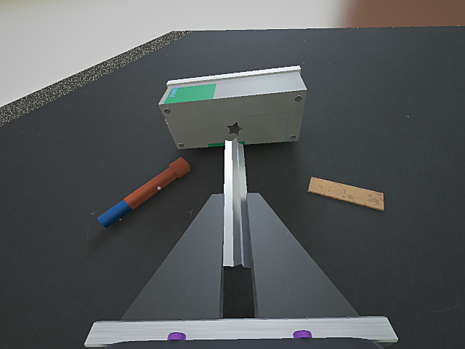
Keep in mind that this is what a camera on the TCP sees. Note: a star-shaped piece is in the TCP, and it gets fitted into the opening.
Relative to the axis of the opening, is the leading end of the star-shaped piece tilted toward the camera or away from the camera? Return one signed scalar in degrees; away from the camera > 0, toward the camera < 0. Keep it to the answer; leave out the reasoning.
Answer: 0
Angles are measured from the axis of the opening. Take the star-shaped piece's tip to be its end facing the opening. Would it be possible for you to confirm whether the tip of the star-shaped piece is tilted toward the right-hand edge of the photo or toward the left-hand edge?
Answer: It is tilted toward the left-hand edge.
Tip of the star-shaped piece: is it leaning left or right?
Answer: Left.
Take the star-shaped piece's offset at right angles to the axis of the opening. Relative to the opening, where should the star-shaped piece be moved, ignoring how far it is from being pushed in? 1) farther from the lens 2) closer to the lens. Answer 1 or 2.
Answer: 1
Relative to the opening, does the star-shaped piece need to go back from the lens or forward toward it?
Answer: Back from the lens, 4.6 mm.
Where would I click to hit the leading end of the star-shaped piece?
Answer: (233, 145)
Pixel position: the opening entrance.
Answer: (234, 129)
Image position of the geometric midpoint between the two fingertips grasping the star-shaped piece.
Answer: (235, 198)
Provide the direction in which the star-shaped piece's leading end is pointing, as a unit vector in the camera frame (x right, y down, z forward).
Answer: [-0.01, -0.75, 0.66]
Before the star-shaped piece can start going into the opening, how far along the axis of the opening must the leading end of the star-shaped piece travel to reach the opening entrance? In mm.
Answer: 26.1 mm
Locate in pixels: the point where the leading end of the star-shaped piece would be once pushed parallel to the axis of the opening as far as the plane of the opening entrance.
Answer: (234, 125)
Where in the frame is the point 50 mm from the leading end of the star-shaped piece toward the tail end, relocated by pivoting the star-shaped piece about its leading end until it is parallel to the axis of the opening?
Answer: (230, 201)
